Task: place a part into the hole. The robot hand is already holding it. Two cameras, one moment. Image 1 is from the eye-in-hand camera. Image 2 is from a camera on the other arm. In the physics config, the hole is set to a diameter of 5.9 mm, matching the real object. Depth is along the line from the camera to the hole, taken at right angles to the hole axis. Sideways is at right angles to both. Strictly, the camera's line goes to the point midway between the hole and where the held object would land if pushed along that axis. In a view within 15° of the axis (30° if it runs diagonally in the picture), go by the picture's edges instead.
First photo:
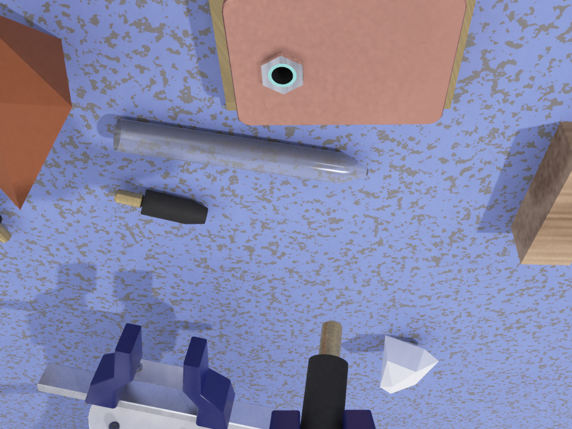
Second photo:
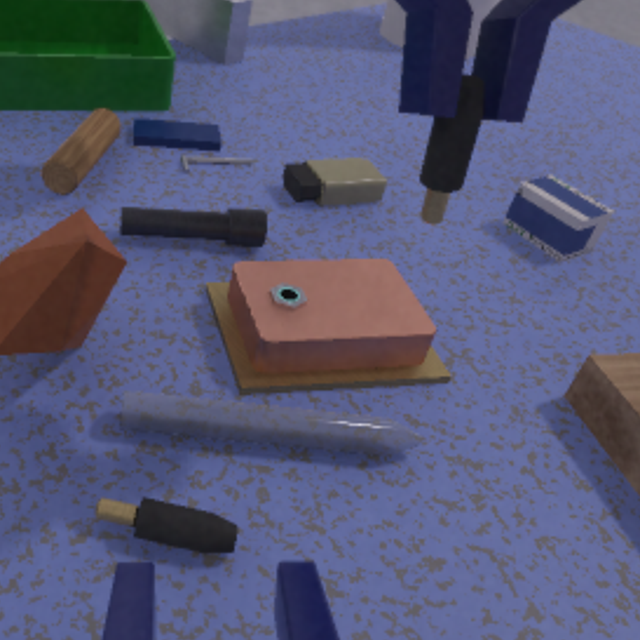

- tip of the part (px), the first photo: (332, 323)
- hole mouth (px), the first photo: (282, 75)
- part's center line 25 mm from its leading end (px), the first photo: (322, 418)
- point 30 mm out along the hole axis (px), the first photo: (276, 154)
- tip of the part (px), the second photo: (430, 220)
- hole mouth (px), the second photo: (288, 294)
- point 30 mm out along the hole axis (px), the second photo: (308, 217)
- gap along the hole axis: 54 mm
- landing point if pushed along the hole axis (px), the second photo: (372, 376)
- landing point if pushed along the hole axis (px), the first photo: (330, 173)

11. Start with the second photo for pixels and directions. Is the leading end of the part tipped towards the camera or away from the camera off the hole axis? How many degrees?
away, 3.3°

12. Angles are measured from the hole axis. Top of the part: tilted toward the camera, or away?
Toward

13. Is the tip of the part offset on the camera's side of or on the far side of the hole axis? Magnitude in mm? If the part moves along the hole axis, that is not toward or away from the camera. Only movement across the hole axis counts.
camera's side, 27 mm

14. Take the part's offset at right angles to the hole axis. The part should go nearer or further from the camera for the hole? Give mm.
Further, 27 mm.

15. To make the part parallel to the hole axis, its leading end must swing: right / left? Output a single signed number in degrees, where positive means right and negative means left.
-5.0

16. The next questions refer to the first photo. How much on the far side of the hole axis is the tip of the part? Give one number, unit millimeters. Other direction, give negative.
39

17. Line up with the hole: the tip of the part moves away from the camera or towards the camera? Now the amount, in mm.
towards, 39 mm
